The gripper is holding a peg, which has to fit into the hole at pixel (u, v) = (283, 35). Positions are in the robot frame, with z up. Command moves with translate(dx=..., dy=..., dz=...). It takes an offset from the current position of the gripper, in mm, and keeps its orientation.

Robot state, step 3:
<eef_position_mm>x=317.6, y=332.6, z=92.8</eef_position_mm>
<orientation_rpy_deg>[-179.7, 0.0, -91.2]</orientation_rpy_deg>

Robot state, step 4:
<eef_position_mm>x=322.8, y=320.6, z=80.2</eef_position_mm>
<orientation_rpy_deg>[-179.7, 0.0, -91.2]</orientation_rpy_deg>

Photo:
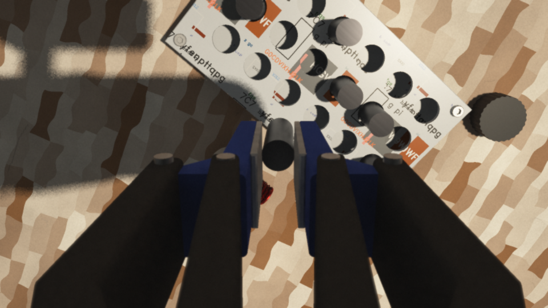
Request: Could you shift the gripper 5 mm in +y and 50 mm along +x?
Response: translate(dx=50.0, dy=5.0, dz=0.0)
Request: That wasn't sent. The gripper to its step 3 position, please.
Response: translate(dx=-5.2, dy=12.0, dz=12.6)
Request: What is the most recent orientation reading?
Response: [-179.7, 0.0, -91.2]
